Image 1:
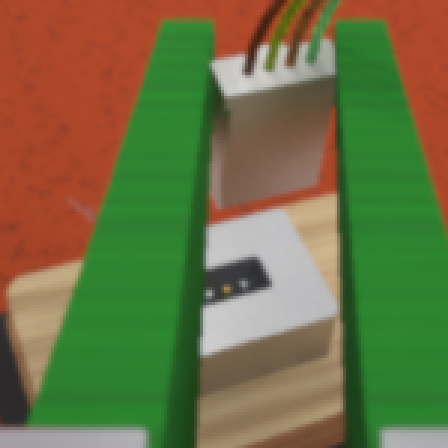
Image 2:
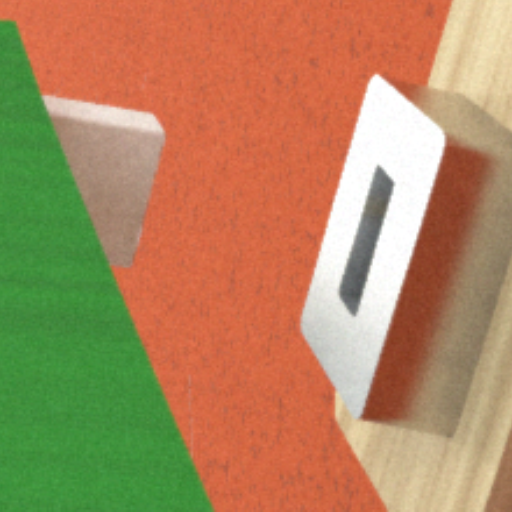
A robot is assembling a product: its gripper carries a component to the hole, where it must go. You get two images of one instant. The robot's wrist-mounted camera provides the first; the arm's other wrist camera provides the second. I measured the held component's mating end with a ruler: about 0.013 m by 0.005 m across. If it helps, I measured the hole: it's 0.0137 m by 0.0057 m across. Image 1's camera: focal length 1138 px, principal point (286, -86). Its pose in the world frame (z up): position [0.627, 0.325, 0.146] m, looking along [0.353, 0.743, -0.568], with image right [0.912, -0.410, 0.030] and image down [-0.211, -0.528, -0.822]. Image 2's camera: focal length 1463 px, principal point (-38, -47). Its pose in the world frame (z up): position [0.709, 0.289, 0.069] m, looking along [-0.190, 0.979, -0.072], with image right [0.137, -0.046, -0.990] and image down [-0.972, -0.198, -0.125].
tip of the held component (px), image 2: (144, 191)
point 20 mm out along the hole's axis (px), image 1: (231, 176)
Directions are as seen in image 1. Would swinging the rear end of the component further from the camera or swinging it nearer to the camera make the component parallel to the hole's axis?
further
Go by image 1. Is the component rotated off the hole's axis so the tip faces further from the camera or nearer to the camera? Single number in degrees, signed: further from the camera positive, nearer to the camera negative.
+4
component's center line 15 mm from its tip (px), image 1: (274, 95)
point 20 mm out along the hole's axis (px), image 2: (159, 197)
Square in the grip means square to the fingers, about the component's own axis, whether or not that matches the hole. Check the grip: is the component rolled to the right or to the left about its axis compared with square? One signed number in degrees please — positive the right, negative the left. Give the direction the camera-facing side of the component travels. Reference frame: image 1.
+22
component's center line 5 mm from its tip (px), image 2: (89, 182)
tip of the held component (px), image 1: (260, 183)
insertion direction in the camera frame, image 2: [0.97, 0.21, 0.09]
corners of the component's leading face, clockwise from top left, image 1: (203, 179), (301, 156), (317, 186), (216, 211)
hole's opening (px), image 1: (218, 283)
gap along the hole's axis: 23 mm
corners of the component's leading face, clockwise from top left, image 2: (155, 112), (168, 132), (132, 270), (121, 246)
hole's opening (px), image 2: (365, 239)
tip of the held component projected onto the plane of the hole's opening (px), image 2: (386, 240)
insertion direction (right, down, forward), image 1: [-0.11, 0.84, 0.53]
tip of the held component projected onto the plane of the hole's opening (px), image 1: (243, 306)
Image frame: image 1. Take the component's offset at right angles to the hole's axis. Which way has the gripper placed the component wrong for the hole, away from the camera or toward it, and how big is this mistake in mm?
Toward the camera, 3 mm.
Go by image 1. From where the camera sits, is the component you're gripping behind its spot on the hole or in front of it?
In front
